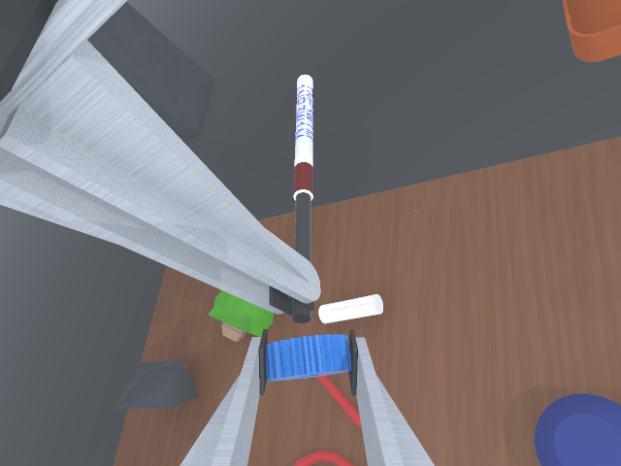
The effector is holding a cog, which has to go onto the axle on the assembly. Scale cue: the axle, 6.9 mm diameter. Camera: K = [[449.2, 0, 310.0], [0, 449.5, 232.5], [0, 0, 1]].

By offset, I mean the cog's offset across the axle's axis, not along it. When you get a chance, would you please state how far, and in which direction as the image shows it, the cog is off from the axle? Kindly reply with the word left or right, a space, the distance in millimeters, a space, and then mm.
right 1.9 mm
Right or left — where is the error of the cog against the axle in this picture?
Right
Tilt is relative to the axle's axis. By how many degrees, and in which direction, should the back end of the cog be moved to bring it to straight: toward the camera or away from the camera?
20°, toward the camera
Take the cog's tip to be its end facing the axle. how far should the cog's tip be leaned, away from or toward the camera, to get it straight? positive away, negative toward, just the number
+20°
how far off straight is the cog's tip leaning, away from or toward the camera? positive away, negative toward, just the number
-20°
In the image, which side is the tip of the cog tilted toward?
Left
